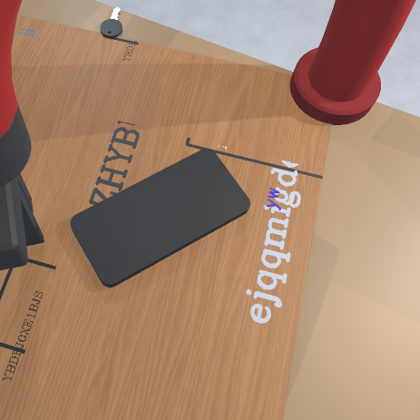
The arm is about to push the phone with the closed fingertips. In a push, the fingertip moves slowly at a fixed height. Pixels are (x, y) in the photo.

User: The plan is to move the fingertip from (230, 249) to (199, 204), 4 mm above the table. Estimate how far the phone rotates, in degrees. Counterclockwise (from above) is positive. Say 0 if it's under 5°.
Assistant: 18
